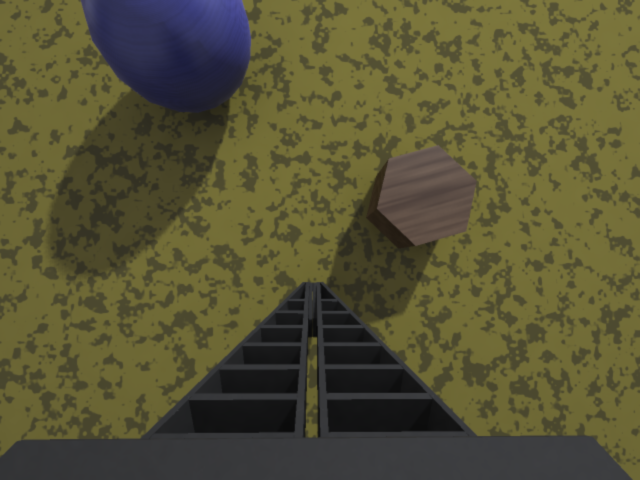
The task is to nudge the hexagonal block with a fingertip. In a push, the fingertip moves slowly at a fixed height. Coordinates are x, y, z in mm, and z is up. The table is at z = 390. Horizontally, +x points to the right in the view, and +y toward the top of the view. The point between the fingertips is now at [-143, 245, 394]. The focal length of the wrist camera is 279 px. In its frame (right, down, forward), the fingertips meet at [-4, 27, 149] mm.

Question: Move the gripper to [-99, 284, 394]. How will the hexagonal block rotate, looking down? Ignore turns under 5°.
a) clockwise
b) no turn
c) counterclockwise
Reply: b

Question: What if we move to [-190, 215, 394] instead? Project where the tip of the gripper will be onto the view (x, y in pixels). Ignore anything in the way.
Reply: [222, 349]

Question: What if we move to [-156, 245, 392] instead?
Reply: [289, 289]
